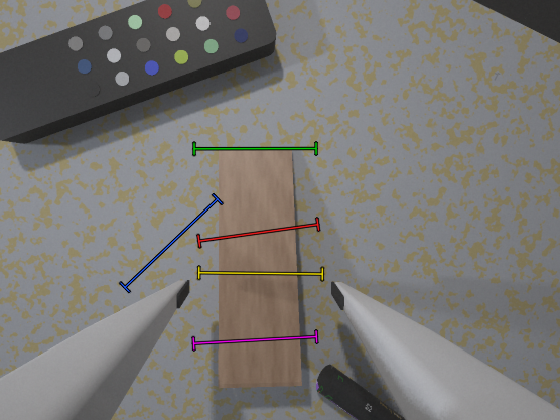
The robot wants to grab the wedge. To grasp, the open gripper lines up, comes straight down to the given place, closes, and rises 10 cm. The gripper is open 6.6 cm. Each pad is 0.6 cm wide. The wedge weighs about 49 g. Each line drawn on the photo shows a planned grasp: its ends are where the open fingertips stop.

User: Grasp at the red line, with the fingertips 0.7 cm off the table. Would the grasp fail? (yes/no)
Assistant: no
